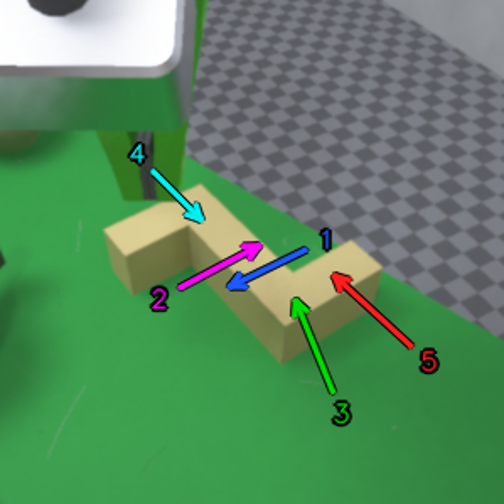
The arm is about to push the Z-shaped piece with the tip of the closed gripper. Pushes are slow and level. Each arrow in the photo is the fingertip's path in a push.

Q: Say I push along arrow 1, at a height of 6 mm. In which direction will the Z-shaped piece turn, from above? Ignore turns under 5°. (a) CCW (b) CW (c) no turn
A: c

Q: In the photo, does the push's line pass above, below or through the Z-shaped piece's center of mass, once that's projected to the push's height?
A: Through it

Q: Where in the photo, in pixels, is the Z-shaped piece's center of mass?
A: [238, 269]

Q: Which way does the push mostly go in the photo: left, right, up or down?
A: left
